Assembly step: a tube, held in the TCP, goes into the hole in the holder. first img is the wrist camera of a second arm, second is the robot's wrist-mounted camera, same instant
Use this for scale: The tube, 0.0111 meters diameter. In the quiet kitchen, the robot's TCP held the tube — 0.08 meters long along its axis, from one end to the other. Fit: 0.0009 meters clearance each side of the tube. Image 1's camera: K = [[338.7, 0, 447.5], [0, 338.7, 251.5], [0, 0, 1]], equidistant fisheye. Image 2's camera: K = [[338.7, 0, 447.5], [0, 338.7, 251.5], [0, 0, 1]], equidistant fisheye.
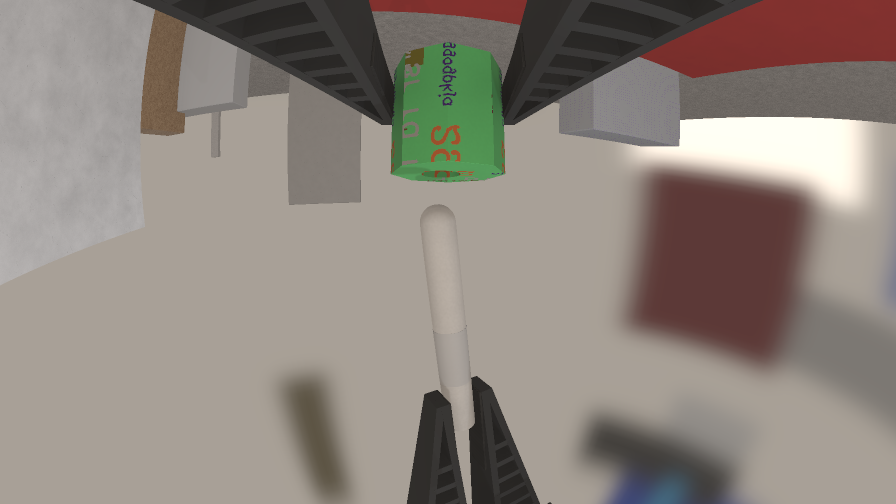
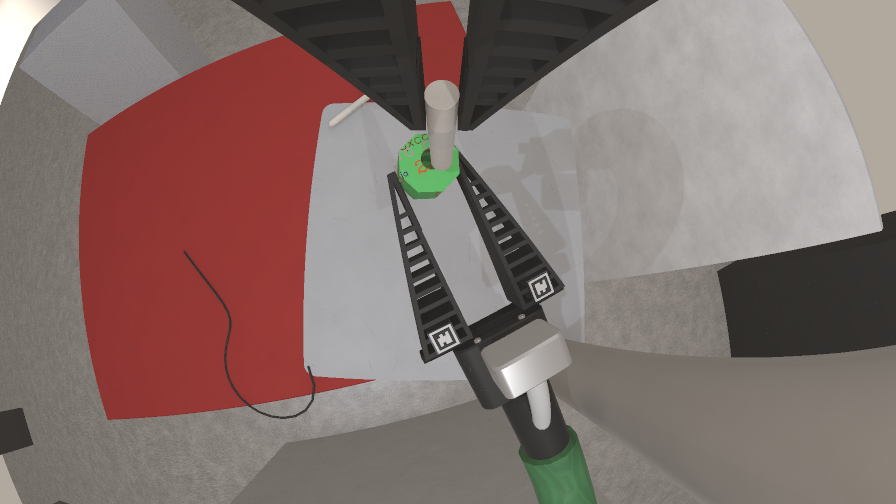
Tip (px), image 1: x=435, y=204
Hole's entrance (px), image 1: x=441, y=174
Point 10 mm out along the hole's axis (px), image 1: x=440, y=204
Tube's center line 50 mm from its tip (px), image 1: x=452, y=353
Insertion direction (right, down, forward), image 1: [0.00, -1.00, -0.05]
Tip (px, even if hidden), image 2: x=441, y=163
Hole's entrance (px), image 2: x=431, y=158
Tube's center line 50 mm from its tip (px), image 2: x=441, y=129
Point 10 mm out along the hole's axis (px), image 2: x=434, y=154
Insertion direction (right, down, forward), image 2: [-0.17, -0.05, 0.98]
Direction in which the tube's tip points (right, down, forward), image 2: [-0.02, 0.02, 1.00]
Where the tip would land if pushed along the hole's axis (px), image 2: x=438, y=167
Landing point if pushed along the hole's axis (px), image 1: x=436, y=170

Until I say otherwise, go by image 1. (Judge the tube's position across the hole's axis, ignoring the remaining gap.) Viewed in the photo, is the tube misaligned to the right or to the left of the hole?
Left

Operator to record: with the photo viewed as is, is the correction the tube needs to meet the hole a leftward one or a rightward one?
Rightward

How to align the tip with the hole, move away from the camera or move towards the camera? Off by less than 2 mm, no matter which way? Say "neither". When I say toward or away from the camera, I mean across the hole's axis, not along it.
Away

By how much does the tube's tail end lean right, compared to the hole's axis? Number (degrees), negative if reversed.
6.2

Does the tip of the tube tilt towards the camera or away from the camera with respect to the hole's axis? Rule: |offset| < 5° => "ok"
Towards

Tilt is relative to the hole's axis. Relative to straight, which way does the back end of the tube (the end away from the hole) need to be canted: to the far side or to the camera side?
Camera side
